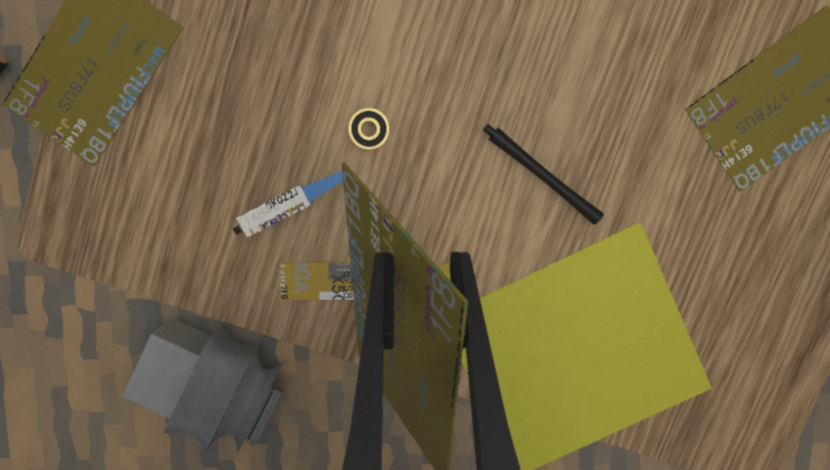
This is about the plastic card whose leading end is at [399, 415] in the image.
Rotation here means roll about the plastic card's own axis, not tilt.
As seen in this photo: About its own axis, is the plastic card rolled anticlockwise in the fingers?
Yes
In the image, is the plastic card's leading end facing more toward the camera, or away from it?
Away
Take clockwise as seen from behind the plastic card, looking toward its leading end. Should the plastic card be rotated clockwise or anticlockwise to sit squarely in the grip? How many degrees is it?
31.1° clockwise
